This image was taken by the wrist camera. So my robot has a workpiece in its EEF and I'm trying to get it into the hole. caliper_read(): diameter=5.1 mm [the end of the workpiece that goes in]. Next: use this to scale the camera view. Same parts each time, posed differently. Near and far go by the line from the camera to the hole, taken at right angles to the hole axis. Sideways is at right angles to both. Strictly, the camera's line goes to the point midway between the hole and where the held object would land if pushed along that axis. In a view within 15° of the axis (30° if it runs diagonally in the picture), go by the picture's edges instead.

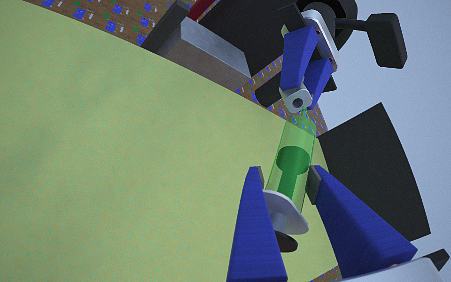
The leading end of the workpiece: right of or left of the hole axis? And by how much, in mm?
right, 3 mm

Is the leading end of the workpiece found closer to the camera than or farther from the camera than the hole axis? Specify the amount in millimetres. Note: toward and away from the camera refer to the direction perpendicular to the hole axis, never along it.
closer, 1 mm

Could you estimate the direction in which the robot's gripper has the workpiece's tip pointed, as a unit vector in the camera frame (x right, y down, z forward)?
[0.36, -0.70, 0.62]

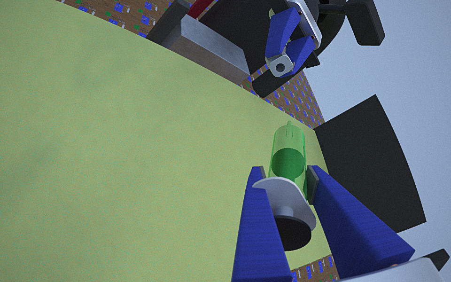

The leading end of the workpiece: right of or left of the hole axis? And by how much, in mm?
left, 13 mm

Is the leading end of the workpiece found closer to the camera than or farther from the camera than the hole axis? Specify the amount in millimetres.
farther, 22 mm

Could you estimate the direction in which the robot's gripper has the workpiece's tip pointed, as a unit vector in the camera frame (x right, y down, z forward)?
[0.24, -0.54, 0.80]

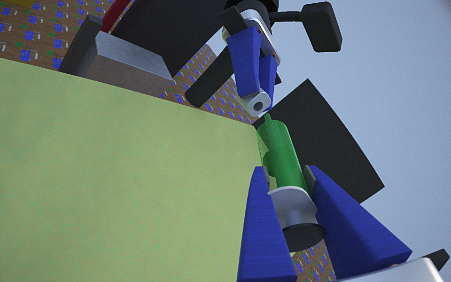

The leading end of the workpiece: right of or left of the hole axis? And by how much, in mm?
0 mm

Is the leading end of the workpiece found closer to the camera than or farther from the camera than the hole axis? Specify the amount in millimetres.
farther, 2 mm

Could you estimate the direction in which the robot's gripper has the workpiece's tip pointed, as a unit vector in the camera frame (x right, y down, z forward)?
[-0.01, -0.62, 0.78]
